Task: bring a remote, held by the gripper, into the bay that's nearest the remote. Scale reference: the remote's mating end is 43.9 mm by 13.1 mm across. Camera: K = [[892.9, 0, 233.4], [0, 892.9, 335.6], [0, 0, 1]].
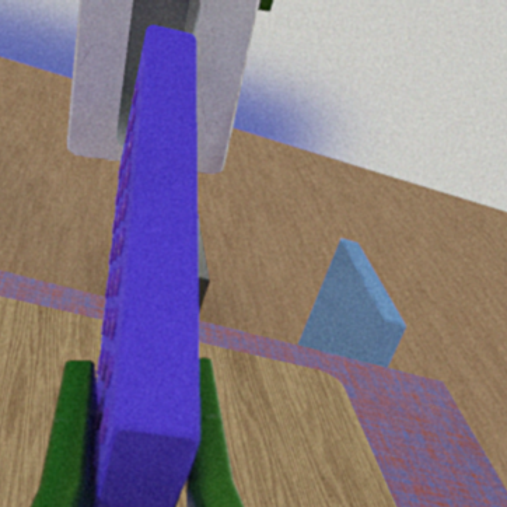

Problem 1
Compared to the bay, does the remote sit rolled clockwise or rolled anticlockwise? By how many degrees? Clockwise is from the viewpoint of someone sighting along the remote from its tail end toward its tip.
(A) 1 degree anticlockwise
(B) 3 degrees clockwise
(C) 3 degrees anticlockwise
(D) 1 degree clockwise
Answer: B

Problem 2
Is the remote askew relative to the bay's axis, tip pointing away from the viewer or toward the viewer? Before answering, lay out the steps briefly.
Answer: If it were straight, the remote would be seen about 25° from end-on
It's seen about 29° from end-on
Its tail end leans 29 - 25 = 4° away from the viewer, so its tip points toward the viewer
Answer: toward

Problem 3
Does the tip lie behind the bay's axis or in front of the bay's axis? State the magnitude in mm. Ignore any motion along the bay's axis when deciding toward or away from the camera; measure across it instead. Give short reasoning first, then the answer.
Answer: Tip at (156, 104), bay at (156, 74)
Gap along the axis ≈ 13.4 mm
Pushed straight in, it lands at (156, 83)
Its miss has a component of 8.5 px away from the viewer
Scale that way ≈ 3.38 px/mm
Offset = 8.5 / 3.38 = 2.5 mm
Answer: behind, 2.5 mm

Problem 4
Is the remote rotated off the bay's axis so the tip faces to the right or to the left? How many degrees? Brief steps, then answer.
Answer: Tip at (156, 104)
50 mm back along its center line: (150, 212)
If it were straight, that would be at (157, 201)
The difference has a component of 7.5 px to the left
At about 4.37 px/mm, that's 7.5 / 4.37 = 1.7 mm
Its tail end leans asin(1.7 / 50) = 2° that way, so its tip points to the right
Answer: right, 2 degrees

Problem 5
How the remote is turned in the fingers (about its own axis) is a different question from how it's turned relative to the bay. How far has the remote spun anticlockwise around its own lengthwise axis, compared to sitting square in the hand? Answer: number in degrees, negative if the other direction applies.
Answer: -12
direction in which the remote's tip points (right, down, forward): [-0.03, -0.69, 0.72]
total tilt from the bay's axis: 4 degrees
